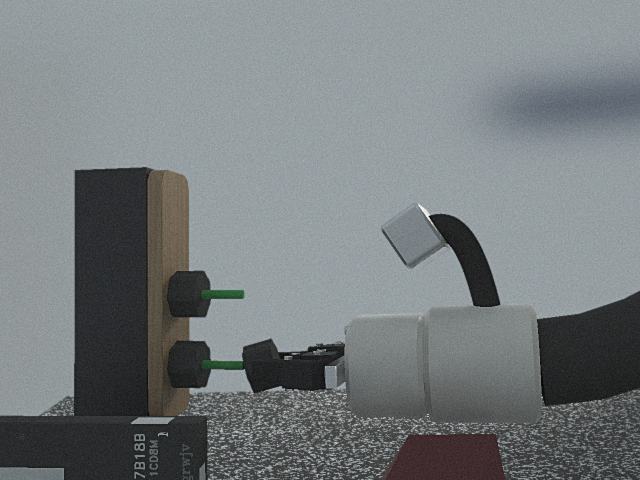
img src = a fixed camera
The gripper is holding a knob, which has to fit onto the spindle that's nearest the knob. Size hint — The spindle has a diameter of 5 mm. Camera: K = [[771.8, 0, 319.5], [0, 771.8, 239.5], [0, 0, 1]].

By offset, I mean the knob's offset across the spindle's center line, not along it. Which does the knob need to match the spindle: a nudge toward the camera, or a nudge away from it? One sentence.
It needs a nudge away from the camera.
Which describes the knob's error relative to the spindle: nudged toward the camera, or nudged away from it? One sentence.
It's nudged toward the camera.
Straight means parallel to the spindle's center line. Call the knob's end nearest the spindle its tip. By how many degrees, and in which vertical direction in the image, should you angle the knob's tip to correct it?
17° up
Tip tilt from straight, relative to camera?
5° toward the camera.
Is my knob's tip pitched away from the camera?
No.
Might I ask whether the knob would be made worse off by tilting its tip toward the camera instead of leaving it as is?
Yes
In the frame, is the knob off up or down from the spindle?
down
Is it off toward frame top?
No
